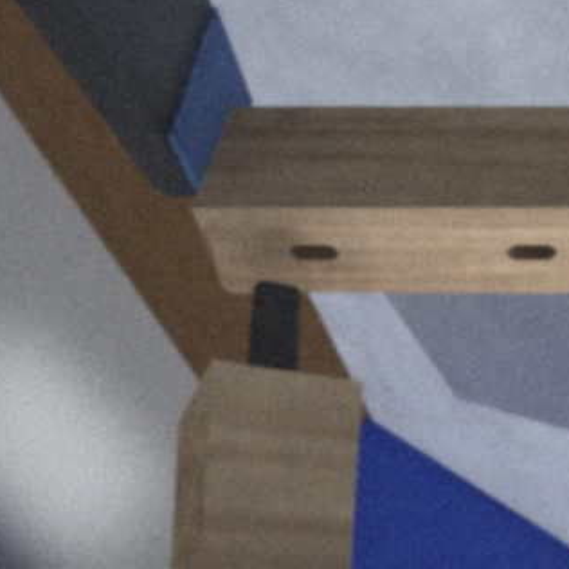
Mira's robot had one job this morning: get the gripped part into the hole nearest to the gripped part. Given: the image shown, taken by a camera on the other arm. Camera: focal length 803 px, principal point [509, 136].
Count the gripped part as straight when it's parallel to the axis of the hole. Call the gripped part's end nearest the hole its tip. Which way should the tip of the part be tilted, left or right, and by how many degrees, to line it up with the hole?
Right, 9 degrees
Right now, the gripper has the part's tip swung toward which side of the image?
Left
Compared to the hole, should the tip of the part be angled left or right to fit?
Right.
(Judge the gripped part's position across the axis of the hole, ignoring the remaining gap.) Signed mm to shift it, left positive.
-2.8 mm
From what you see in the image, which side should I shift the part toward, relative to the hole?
The right
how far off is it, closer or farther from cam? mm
closer, 2.1 mm
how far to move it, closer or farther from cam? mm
farther, 2.1 mm
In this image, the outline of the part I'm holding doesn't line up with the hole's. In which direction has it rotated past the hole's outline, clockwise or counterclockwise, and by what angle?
Clockwise, 30°.
